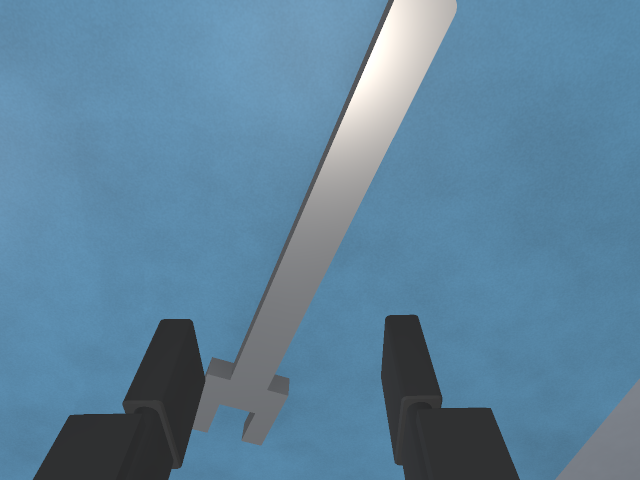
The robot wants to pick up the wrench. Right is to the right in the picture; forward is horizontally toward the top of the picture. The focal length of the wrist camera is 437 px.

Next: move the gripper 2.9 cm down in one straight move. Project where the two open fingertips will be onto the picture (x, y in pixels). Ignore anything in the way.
(218, 291) and (372, 288)

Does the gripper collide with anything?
No.

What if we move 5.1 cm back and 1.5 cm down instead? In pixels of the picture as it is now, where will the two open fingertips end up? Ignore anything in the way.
(227, 419) and (368, 417)
